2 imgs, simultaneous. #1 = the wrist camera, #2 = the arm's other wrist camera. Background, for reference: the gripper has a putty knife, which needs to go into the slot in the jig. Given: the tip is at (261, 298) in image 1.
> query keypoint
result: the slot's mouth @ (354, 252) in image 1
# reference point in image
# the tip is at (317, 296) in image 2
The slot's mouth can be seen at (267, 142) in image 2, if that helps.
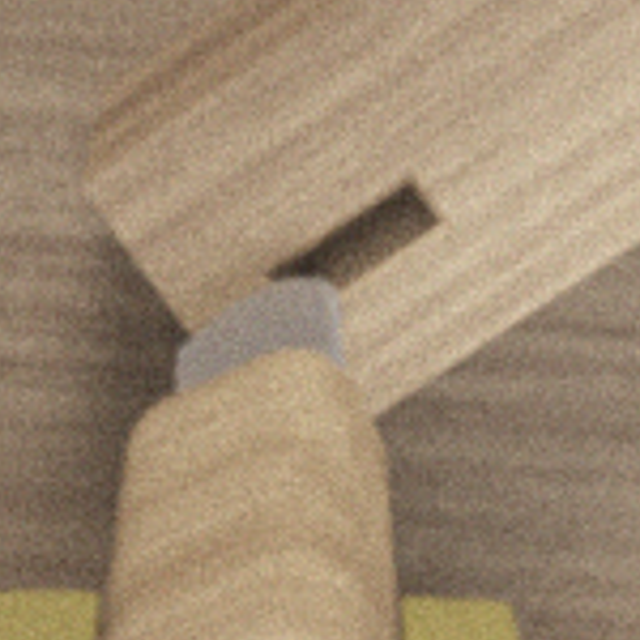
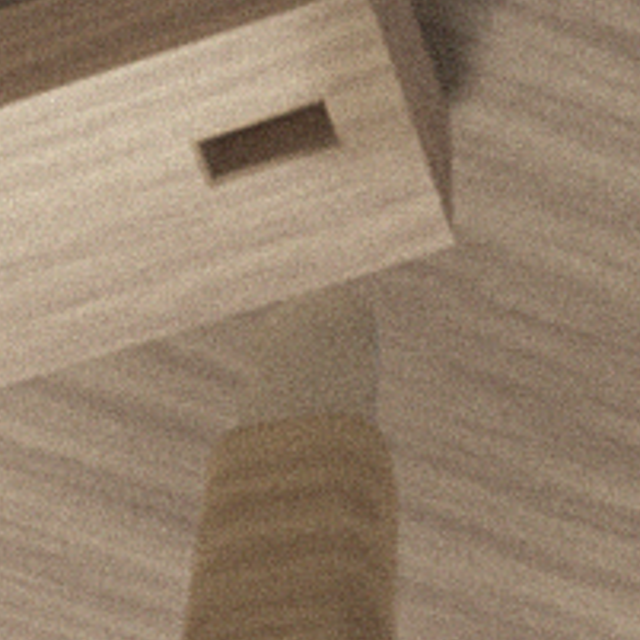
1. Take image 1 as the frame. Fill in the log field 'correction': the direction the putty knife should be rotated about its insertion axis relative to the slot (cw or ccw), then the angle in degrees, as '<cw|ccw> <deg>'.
ccw 9
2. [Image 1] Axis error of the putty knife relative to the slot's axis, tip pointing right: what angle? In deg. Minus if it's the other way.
0
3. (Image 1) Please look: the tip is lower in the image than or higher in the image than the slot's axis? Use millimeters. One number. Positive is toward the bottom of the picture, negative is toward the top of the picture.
-3.7
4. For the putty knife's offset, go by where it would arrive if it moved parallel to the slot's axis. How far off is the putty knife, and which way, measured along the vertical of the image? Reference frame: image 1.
3.7 mm toward the top
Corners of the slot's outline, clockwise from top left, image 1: (266, 278), (410, 181), (442, 226), (298, 322)
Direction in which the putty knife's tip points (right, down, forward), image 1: [0.00, -0.30, 0.95]
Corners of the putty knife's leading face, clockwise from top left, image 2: (291, 294), (340, 287), (342, 298), (293, 305)
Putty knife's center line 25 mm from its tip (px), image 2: (308, 413)
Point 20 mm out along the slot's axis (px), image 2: (257, 216)
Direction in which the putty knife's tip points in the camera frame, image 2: [0.03, -0.49, 0.87]
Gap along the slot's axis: 26.5 mm
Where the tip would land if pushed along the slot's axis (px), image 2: (325, 192)
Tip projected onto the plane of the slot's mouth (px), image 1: (264, 208)
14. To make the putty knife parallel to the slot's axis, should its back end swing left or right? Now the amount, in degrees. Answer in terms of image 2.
0°
